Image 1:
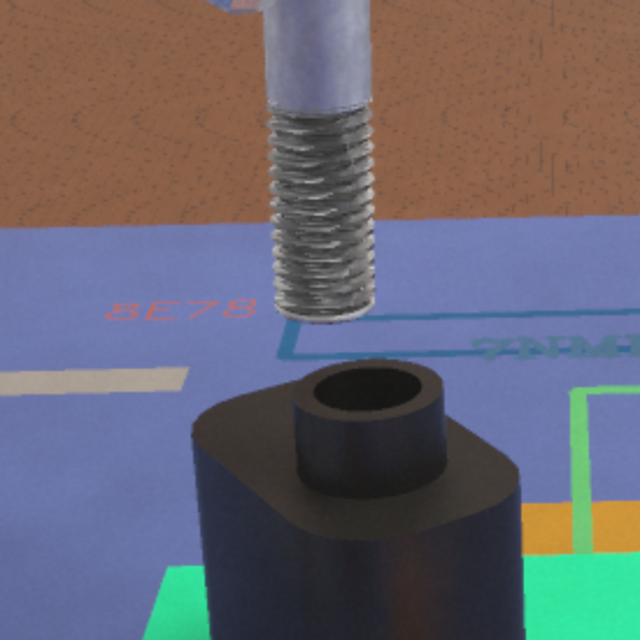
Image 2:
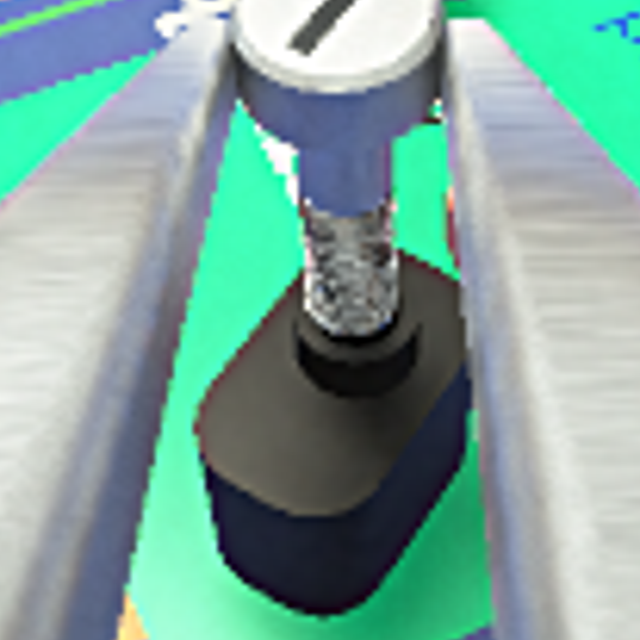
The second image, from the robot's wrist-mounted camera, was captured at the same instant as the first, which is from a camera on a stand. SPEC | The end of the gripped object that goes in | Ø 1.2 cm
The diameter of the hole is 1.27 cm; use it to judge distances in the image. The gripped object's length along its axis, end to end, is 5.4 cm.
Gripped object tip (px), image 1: (325, 306)
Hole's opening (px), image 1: (367, 388)
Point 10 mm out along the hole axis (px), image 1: (363, 310)
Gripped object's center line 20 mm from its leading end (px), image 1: (320, 143)
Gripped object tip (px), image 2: (352, 301)
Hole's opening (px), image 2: (356, 307)
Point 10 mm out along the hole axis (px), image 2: (355, 266)
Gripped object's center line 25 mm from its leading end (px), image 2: (345, 180)
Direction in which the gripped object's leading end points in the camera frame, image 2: [0.02, 0.71, 0.71]
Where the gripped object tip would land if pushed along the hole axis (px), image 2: (353, 340)
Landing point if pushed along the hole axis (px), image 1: (330, 381)

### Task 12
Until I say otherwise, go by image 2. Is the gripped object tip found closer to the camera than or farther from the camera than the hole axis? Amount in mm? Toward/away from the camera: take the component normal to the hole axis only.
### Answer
5.3 mm closer

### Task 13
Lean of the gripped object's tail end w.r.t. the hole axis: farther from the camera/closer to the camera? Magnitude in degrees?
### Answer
2 degrees farther

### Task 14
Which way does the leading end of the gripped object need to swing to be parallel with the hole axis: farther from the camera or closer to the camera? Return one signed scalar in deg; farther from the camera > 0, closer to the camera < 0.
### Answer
2
